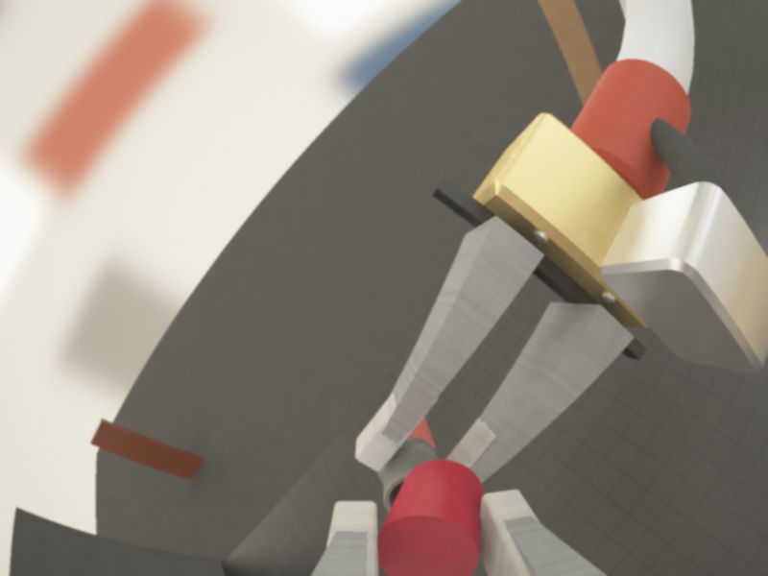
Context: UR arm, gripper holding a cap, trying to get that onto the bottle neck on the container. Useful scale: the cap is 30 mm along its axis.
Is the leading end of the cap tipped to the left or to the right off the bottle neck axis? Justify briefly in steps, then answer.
Leading end at (442, 494)
30 mm back along its center line: (425, 555)
If it were straight, that would be at (461, 556)
The difference has a component of 34.8 px to the left
At about 4.27 px/mm, that's 34.8 / 4.27 = 8.1 mm
Its back end leans asin(8.1 / 30) = 16° that way, so its leading end points to the right
So: Right

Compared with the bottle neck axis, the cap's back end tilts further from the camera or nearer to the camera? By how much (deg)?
4° nearer

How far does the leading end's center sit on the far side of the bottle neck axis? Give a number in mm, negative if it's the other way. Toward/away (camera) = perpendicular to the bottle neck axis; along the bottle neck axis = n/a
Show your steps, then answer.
Leading end at (442, 494), bottle neck at (413, 499)
Gap along the axis ≈ 8.2 mm
Pushed straight on, it lands at (438, 481)
Its miss has a component of 12.1 px nearer to the camera
Scale that way ≈ 2.46 px/mm
Offset = 12.1 / 2.46 = 4.9 mm
So: -4.9

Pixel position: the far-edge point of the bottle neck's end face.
(418, 520)

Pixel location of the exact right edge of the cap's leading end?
(483, 489)

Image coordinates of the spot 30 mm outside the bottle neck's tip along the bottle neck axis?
(422, 557)

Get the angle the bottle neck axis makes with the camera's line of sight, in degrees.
34

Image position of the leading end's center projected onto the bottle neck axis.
(415, 512)
